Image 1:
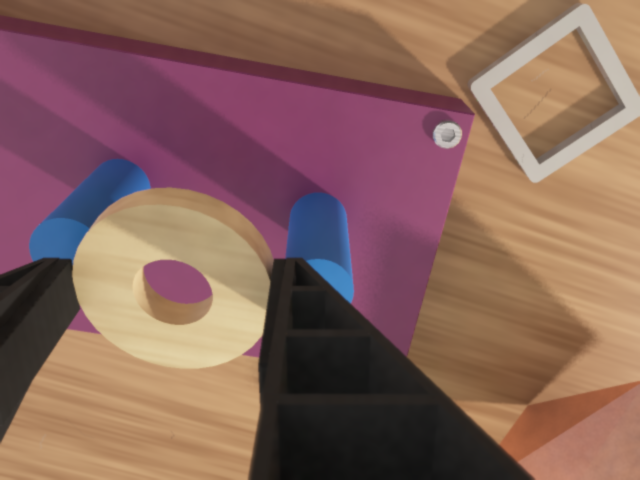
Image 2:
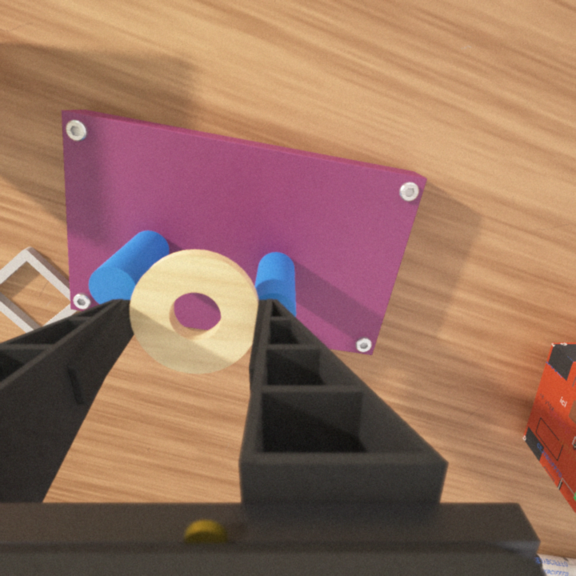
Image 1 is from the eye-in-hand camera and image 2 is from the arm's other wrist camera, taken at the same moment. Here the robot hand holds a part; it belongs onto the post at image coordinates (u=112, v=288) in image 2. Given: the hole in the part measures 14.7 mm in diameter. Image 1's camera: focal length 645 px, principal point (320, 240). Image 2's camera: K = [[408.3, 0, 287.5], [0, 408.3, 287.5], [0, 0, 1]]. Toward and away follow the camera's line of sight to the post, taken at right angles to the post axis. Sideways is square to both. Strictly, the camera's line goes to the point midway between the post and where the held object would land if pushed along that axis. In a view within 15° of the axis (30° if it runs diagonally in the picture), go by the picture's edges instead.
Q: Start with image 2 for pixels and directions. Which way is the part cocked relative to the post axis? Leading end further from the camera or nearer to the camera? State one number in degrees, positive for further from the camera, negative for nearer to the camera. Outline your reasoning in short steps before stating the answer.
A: If it were straight, the part would be seen about 30° from end-on
It's seen about 22° from end-on
Its rear end leans 30 - 22 = 8° nearer to the camera, so its leading end points further from the camera
Answer: 8

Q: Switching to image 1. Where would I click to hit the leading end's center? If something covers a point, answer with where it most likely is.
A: (181, 272)

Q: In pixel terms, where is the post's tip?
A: (317, 291)

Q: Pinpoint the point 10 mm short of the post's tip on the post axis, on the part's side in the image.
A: (317, 318)

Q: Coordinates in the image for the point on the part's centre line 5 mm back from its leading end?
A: (174, 288)

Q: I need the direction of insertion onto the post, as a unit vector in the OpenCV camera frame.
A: [0.00, -0.41, 0.91]

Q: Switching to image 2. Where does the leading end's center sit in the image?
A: (198, 308)

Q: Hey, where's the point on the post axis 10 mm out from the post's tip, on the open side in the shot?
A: (98, 303)

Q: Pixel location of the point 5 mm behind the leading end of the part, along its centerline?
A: (196, 314)

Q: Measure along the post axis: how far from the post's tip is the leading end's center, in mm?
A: 2.6 mm

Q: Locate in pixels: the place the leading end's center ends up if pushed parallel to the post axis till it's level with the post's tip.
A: (200, 304)

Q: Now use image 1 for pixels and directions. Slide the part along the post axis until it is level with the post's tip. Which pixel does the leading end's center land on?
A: (184, 266)

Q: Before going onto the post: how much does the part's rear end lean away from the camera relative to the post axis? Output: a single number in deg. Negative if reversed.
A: 8
